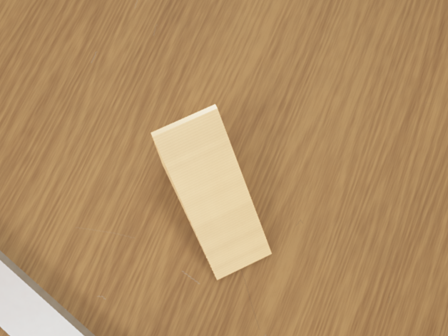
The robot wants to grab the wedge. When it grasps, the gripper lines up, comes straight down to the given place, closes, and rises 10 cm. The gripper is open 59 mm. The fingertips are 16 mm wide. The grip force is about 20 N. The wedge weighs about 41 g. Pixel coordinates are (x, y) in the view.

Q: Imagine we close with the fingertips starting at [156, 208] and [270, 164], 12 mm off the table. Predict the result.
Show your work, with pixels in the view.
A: Way in: clear.
The fingers overlap it by 23 mm from their tips.
Width at the pads: 29 mm
Once gripped, the pads press on it head-on.
Weight: about 41 g
Center of mass: [207, 184], 1 mm horizontally from the middle of where it's gripped
The pads can hold that.
Answer: It's held firmly, and lifts cleanly.
